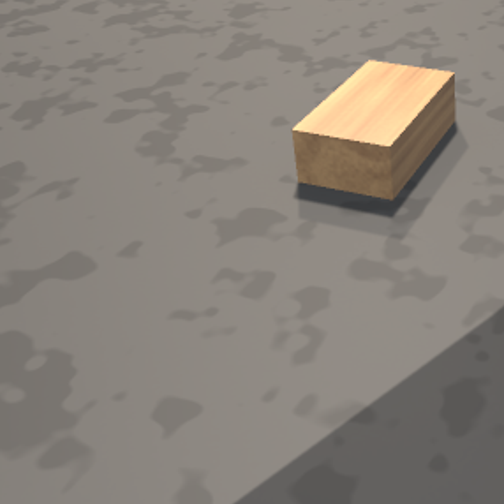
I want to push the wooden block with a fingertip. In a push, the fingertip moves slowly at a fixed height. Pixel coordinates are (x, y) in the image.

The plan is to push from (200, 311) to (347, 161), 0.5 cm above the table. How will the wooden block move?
It slides along with almost no turn.
